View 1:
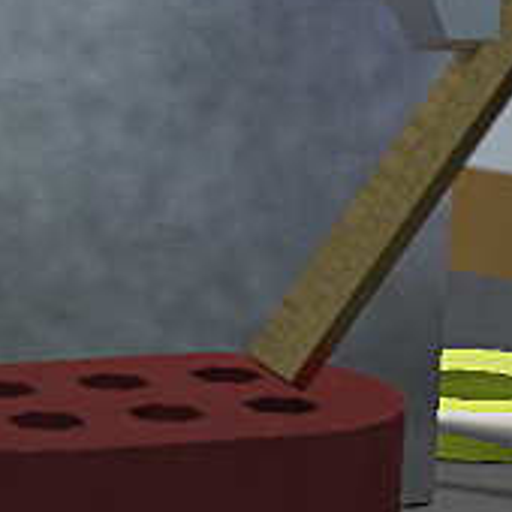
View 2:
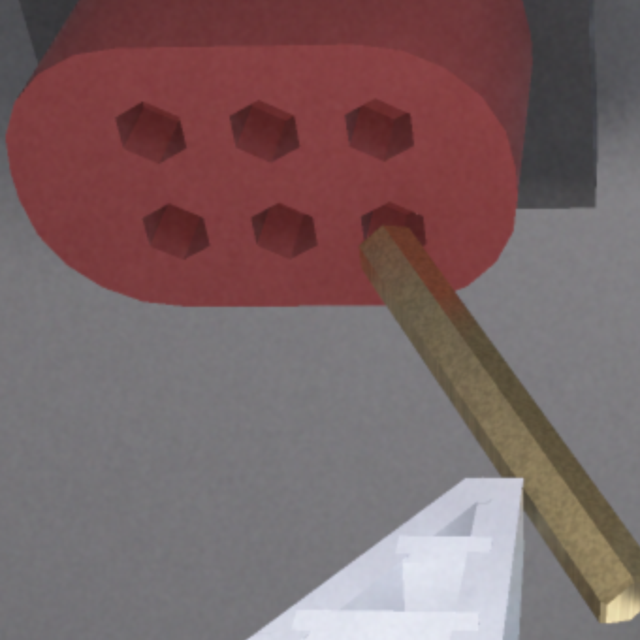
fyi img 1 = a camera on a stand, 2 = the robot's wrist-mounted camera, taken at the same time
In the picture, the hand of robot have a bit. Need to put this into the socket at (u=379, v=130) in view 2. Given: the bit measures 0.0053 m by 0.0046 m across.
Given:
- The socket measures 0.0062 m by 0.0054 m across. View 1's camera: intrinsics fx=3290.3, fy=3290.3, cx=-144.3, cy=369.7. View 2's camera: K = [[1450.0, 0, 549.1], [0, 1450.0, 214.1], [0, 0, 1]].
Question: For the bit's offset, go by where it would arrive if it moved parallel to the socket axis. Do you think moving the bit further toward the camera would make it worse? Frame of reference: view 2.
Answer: No
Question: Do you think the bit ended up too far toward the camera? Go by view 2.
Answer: No
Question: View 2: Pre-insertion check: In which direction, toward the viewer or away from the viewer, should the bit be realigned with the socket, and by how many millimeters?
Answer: Toward the viewer, 9.8 mm
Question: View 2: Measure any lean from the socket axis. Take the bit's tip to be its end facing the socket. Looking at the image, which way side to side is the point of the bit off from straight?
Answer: Left
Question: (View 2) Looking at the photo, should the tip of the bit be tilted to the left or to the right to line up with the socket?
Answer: To the right.
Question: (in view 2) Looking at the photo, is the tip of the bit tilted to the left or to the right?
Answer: To the left.
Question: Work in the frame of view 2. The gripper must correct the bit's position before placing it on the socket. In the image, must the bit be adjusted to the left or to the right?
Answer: To the left
